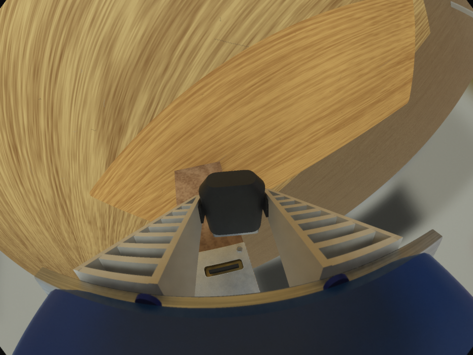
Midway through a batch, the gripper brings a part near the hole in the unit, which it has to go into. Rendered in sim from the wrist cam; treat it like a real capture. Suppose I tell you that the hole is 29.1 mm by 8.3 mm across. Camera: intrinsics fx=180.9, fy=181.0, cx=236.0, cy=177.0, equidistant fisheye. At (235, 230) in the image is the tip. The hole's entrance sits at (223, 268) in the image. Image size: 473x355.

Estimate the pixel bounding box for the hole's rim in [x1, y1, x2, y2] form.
[204, 259, 243, 276]

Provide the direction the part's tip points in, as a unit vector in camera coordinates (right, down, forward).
[0.04, 0.72, 0.69]

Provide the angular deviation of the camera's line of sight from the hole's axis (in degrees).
11°

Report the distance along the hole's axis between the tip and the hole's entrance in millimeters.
Unclear from nearly end-on: about 23 to 38 mm. A side view would help.

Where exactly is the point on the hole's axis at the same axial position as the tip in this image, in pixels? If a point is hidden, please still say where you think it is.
(220, 259)

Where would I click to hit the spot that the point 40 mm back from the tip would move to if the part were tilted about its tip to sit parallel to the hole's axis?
(234, 196)

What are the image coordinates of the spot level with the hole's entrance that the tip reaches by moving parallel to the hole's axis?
(235, 244)

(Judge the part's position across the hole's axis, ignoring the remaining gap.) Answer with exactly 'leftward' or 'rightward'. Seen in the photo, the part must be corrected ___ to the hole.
leftward

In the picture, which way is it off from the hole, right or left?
right

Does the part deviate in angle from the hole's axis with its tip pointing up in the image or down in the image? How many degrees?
down, 7°

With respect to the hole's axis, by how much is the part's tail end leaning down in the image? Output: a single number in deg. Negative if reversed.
-7

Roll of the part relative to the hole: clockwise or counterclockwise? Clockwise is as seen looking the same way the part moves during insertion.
clockwise

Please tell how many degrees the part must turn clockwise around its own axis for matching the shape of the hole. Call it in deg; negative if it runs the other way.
-10

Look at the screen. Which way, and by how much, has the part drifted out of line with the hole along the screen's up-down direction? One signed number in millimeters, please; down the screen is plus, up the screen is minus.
-19 mm
